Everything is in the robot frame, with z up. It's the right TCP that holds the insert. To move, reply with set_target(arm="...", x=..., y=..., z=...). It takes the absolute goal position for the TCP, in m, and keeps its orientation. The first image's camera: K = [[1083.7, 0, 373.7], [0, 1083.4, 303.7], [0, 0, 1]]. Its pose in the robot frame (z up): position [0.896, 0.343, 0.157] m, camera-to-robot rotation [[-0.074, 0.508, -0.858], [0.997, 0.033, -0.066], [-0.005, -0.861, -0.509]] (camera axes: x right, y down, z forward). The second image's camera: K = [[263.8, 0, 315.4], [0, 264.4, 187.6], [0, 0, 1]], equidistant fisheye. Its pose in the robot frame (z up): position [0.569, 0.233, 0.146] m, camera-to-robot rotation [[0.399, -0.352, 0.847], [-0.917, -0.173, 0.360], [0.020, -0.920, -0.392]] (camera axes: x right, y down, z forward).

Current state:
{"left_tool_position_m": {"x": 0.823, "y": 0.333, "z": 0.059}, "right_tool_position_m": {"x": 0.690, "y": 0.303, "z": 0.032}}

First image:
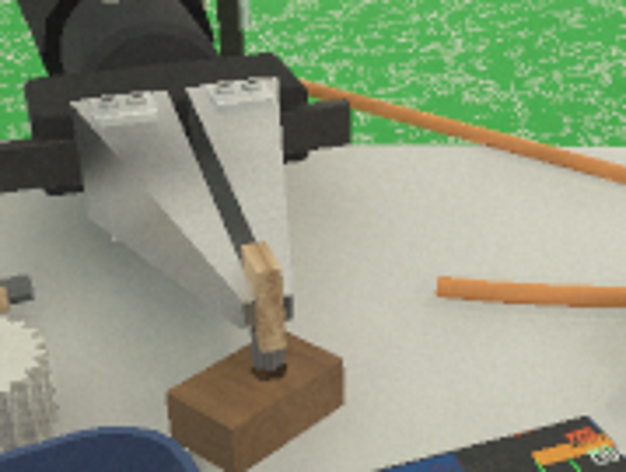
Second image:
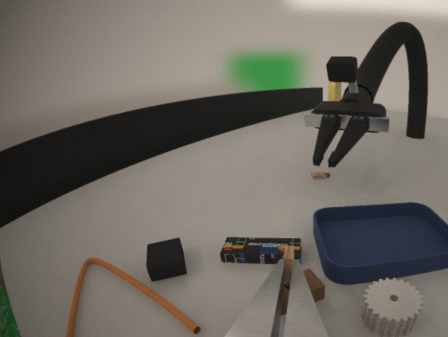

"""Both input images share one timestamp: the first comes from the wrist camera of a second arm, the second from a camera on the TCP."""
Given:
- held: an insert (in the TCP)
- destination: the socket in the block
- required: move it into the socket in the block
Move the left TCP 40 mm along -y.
set_target(arm="left", x=0.823, y=0.293, z=0.059)
